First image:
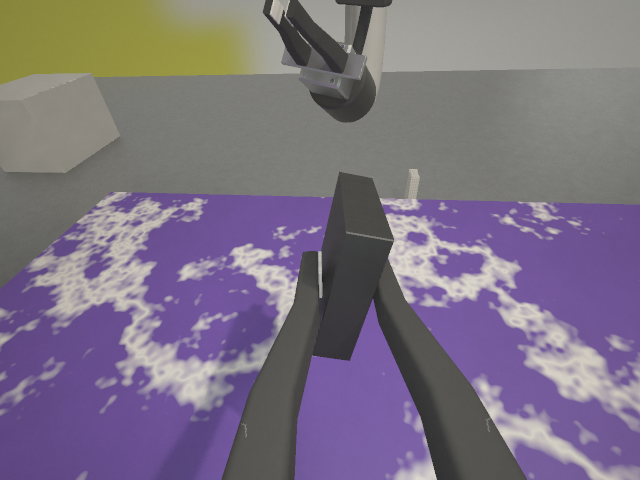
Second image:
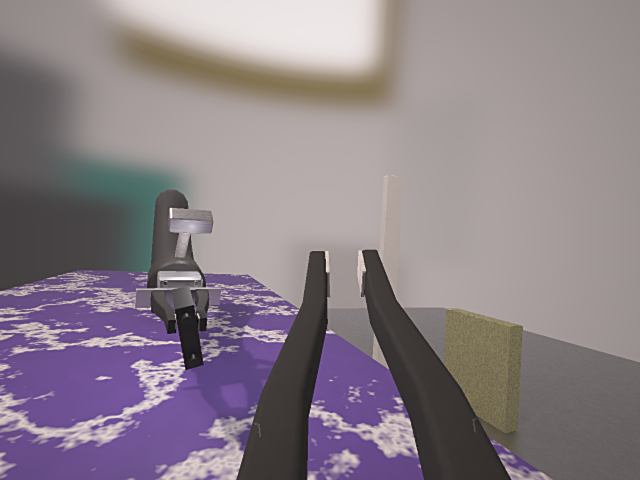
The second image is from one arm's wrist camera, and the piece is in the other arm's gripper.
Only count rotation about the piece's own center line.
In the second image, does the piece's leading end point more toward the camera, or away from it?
Toward

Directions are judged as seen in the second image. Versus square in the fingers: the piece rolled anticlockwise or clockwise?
Anticlockwise

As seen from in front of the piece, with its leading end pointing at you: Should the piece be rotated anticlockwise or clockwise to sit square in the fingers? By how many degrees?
12 degrees clockwise

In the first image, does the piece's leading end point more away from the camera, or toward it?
Away
